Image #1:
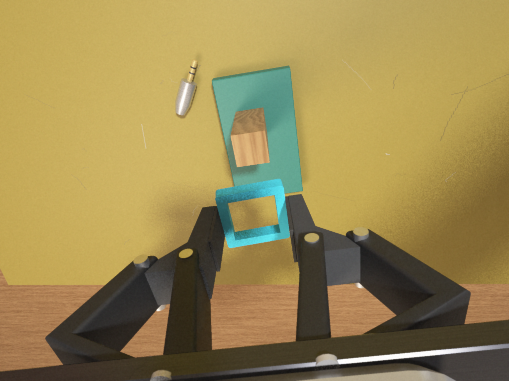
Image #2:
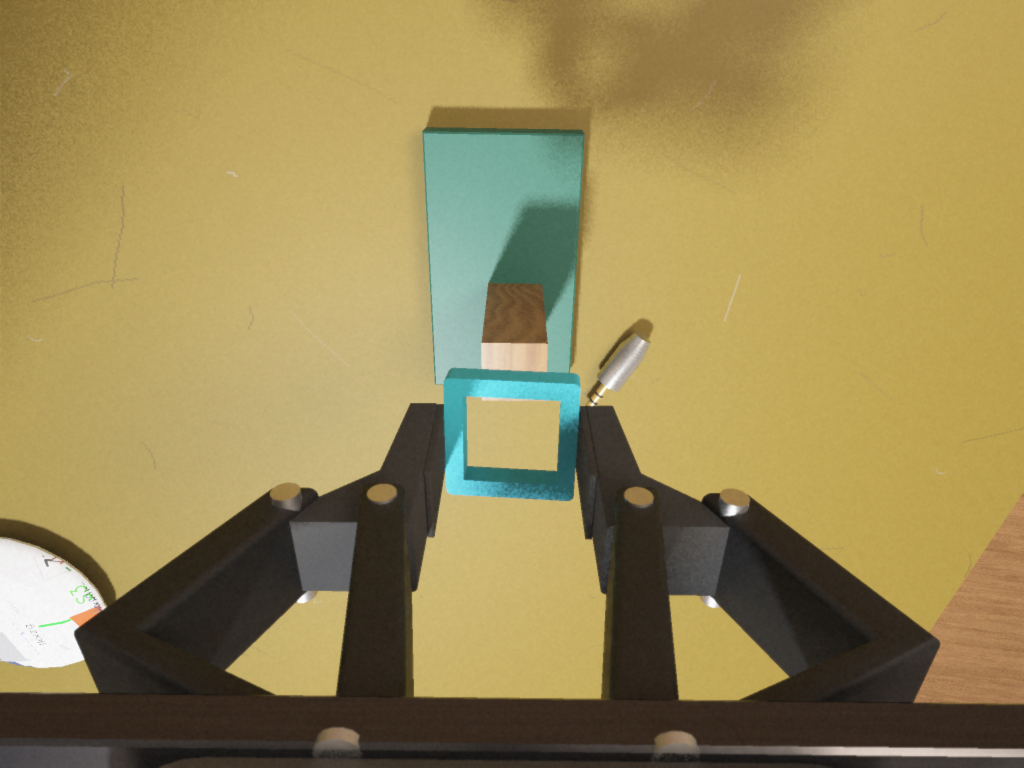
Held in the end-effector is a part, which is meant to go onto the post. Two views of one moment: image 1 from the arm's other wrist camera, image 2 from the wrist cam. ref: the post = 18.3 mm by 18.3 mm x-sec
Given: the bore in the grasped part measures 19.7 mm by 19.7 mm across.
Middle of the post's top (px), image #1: [250, 149]
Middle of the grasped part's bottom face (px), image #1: [253, 210]
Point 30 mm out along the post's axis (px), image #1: [249, 173]
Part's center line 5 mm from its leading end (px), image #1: [254, 217]
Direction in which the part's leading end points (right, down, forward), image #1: [-0.08, -0.54, 0.84]
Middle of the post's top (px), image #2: [514, 372]
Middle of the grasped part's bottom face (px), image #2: [512, 428]
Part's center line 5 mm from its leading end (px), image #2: [510, 439]
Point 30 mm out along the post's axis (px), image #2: [513, 430]
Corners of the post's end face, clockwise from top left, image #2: [481, 342], [547, 343], [545, 401], [482, 400]
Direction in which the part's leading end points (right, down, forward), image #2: [0.08, -0.41, 0.91]
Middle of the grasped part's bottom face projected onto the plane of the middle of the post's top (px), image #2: [513, 339]
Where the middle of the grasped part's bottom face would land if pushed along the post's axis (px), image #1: [254, 166]
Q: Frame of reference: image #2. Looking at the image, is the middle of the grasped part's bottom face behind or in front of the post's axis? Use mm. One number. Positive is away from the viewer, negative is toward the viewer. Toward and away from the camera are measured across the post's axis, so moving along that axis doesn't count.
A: -10.2
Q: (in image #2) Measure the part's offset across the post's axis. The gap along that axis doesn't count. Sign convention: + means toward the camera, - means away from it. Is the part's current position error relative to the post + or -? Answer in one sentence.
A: The error is +.
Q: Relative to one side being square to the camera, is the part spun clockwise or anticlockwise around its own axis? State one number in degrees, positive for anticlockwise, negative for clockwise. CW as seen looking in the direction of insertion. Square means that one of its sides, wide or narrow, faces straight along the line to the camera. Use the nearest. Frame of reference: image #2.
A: 8
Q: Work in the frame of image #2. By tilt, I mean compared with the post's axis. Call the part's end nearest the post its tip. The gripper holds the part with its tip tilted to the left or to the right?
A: The tip is tilted to the right.
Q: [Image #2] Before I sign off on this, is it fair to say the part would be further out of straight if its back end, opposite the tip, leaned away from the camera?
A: No
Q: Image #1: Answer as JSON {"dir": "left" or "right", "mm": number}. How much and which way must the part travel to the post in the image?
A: {"dir": "left", "mm": 2.2}
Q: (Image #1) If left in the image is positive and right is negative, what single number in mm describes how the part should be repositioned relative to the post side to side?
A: +2.2 mm
